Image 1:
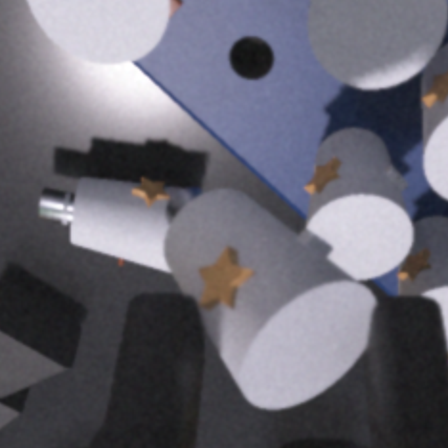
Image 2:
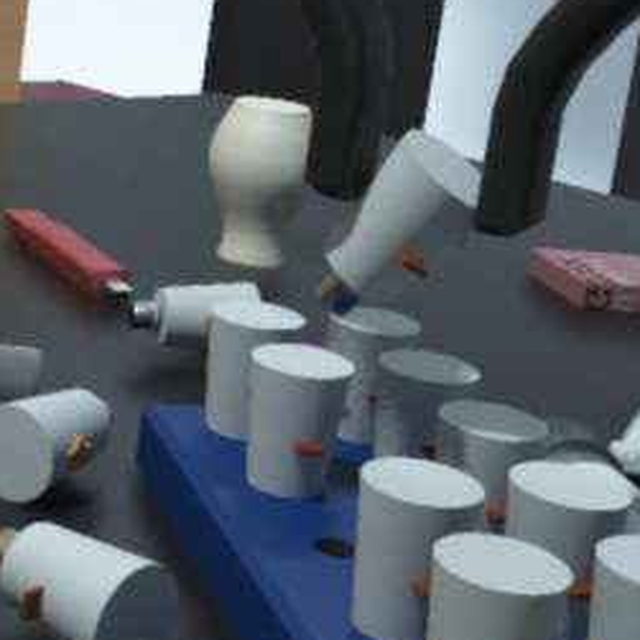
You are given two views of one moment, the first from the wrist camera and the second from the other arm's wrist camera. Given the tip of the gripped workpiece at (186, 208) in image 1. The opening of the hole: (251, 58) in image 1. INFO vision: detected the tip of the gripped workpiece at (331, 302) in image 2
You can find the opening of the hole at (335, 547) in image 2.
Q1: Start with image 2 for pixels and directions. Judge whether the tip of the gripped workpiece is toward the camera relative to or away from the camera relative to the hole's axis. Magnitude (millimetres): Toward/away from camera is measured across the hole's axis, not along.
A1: 2 mm away
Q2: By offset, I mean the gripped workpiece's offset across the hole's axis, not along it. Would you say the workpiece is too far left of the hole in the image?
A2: Yes
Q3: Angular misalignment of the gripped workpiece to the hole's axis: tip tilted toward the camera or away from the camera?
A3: away
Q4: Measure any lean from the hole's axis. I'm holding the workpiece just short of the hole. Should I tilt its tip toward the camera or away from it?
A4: Toward the camera.
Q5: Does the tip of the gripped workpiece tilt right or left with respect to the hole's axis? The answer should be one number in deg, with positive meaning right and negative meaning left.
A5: -31
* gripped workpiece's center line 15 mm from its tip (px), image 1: (246, 275)
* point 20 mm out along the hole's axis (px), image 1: (246, 127)
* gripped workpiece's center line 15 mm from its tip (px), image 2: (393, 234)
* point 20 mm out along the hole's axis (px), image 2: (355, 427)
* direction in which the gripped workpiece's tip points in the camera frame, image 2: [-0.58, 0.70, 0.41]
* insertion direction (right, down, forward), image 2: [-0.13, 0.97, 0.21]
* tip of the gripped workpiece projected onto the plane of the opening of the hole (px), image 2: (295, 534)
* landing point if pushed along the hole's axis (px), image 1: (208, 59)
